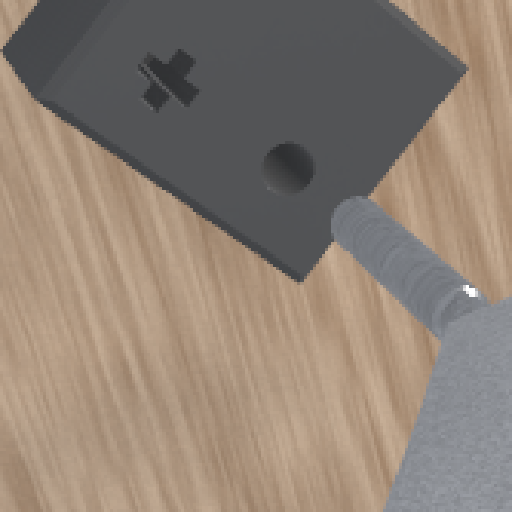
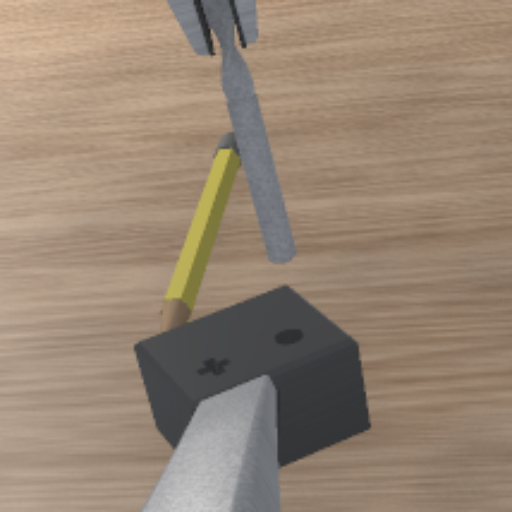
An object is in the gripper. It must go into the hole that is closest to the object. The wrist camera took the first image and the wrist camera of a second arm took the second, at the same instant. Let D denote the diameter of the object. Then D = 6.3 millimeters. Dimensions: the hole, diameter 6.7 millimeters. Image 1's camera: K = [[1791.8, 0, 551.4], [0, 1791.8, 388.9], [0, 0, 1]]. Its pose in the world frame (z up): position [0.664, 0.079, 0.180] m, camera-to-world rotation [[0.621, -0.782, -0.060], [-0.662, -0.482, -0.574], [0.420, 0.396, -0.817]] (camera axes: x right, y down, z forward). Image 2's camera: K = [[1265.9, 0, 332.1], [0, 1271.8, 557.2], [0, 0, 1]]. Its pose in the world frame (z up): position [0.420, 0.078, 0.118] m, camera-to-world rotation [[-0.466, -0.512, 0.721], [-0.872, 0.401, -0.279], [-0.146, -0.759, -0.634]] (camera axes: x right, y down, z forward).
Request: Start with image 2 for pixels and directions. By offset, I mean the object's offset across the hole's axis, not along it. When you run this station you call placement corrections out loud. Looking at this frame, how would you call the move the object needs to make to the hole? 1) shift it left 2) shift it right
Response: 1

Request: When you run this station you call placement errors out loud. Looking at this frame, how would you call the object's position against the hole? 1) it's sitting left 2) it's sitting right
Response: 2

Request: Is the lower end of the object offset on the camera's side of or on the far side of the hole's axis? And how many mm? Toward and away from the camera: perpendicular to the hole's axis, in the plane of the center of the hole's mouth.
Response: Far side, 1.6 mm

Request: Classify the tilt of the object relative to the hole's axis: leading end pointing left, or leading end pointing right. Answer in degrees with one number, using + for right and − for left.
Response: 4

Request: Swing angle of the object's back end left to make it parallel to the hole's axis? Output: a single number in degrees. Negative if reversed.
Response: -4

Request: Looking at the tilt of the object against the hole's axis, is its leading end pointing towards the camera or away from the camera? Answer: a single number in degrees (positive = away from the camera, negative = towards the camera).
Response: 0
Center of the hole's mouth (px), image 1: (288,169)
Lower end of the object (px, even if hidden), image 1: (355,222)
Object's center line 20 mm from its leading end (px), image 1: (412,273)
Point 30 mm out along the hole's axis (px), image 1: (371,251)
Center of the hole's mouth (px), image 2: (289,336)
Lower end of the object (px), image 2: (283,257)
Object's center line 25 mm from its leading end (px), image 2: (253,146)
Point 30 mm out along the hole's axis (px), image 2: (264,210)
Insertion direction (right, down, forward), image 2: [0.15, 0.76, 0.63]
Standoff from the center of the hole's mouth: 18.0 mm
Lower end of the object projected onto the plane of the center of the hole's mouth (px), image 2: (296,331)
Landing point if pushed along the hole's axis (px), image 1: (306,174)
